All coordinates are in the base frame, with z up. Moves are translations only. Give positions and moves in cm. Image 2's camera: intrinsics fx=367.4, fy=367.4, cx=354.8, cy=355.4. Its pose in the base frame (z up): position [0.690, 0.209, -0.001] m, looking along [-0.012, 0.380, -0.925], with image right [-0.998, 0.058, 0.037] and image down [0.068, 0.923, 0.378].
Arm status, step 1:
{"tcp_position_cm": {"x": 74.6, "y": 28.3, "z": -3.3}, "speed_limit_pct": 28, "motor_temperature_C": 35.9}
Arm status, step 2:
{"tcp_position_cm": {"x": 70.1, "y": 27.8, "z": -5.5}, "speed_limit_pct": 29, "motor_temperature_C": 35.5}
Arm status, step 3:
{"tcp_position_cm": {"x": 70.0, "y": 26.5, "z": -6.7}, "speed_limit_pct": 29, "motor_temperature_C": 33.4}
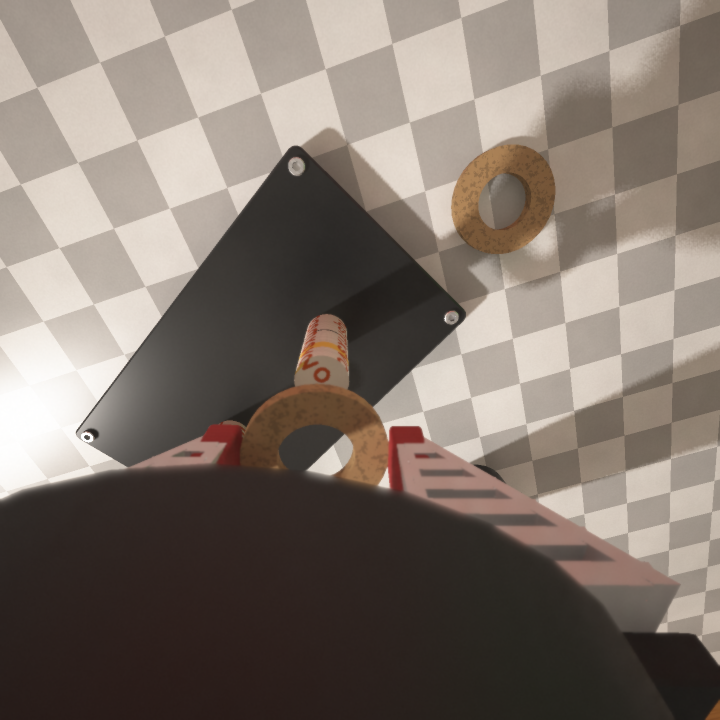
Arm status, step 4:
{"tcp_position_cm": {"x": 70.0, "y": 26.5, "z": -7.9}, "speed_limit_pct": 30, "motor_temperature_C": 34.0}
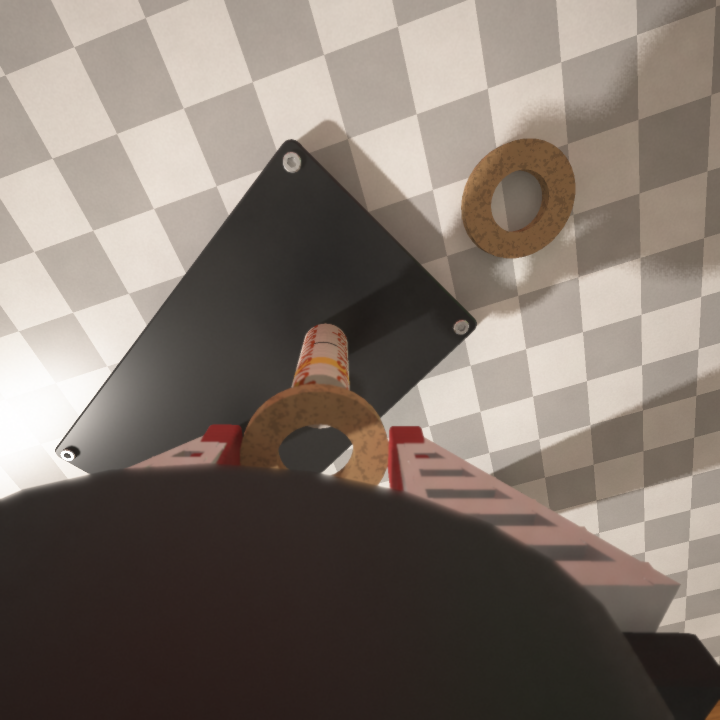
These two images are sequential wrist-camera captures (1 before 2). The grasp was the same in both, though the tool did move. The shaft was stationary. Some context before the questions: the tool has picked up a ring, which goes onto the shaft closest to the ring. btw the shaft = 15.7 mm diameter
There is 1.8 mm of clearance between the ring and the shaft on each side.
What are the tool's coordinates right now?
{"x": 70.0, "y": 26.5, "z": -7.9}
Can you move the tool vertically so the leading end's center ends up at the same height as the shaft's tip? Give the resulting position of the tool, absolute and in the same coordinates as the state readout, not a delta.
{"x": 70.0, "y": 26.5, "z": -8.2}
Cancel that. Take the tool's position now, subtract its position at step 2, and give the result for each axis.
{"x": -0.1, "y": -1.3, "z": -2.4}
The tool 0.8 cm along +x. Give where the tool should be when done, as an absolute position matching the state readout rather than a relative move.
{"x": 70.8, "y": 26.5, "z": -7.9}
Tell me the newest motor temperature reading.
34.0 C
